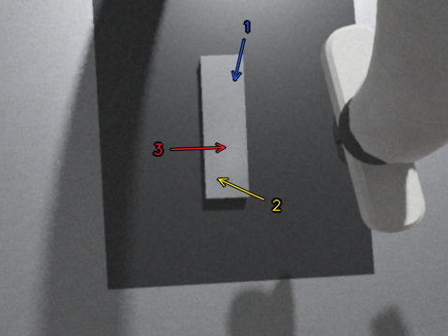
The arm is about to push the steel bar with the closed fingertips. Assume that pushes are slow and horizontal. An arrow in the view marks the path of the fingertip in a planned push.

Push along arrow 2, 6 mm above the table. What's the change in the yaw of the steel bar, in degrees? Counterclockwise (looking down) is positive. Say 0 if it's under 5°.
-23
